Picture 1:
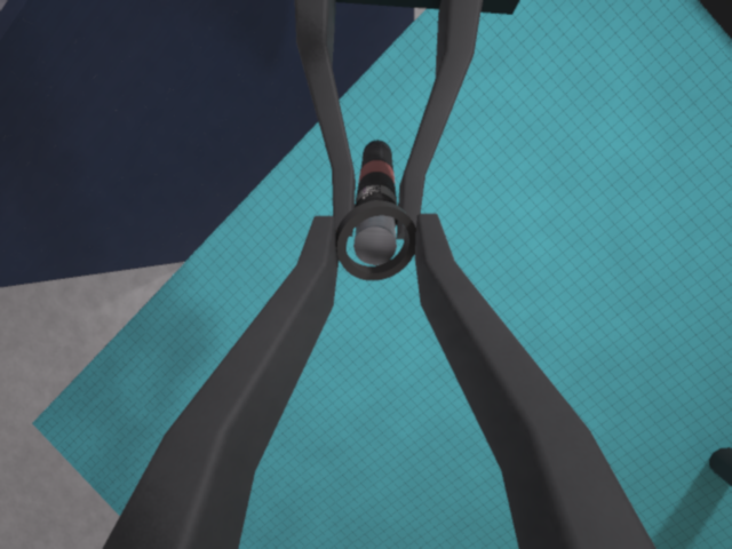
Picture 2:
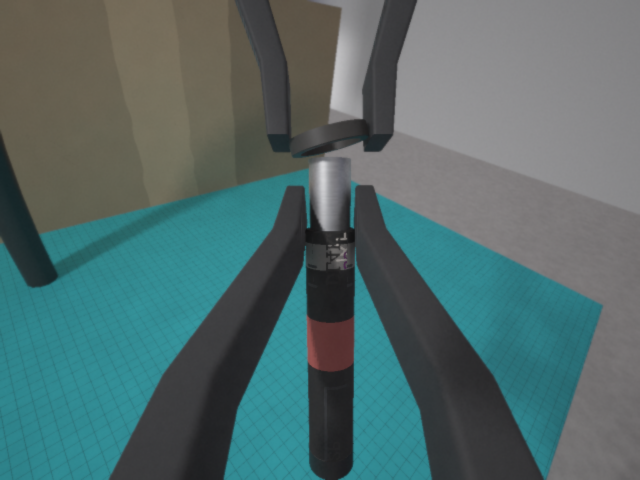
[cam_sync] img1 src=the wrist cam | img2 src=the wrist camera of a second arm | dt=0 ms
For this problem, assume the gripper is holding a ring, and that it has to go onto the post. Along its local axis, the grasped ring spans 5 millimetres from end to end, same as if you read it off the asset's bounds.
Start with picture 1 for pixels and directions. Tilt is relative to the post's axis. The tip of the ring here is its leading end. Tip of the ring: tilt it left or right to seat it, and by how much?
Right by 14°

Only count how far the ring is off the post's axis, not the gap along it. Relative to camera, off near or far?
Near

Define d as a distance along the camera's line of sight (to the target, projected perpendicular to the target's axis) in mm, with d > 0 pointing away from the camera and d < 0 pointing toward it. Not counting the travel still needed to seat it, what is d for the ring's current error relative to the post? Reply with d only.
-5.0
